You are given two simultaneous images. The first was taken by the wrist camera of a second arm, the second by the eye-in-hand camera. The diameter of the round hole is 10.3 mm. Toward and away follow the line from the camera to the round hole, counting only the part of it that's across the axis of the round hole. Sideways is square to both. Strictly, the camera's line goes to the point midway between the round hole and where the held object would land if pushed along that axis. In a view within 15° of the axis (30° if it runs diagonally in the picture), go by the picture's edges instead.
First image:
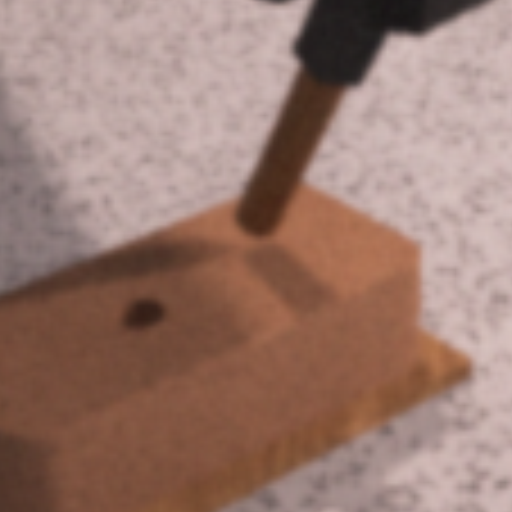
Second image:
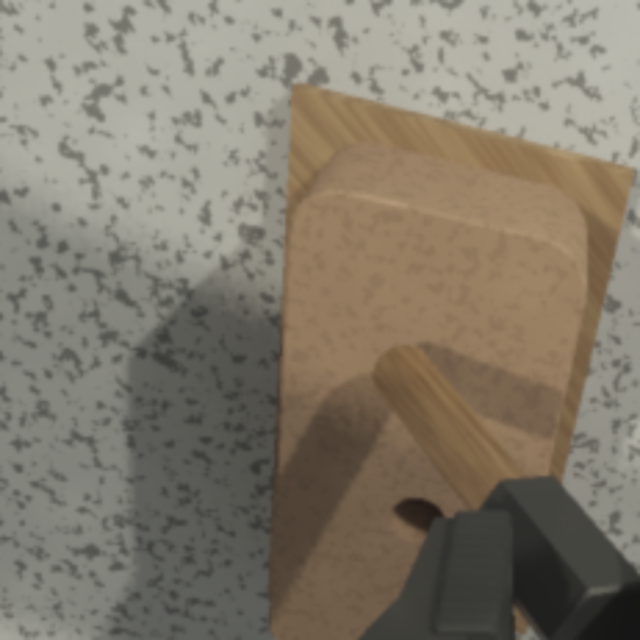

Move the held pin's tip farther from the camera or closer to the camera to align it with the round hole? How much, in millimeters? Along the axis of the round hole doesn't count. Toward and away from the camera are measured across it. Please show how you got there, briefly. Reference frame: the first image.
The first image: tip at [256, 219], round hole at [139, 313]
The second image: tip at [401, 372], round hole at [417, 520]
Let g be the gap along the axis, d the offset away from the first image's camera, and s the offset to the right in the first image
s ≈ 24.5 mm
In the first image it looks 16.6 mm out along the axis: 0.84 g + 0.54 d - 0.03 s = 16.6
In the second image it looks -7.7 mm across the axis (right is positive): -0.87 d + 0.5 s = -7.7
Solving: g = 5.9 mm, d = 22.9 mm
Answer: 22.9 mm closer

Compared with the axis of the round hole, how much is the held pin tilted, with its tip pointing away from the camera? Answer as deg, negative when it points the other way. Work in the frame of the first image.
22

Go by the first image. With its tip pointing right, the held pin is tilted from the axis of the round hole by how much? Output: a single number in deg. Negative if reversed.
-18
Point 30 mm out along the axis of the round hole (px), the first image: [124, 173]
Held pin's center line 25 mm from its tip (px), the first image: [296, 135]
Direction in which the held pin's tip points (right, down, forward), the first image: [-0.25, 0.53, 0.81]
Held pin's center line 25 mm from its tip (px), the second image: [461, 447]
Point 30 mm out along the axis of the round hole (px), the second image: [394, 624]
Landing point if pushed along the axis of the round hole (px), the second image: [406, 356]
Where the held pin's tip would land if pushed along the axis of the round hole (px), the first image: [258, 244]
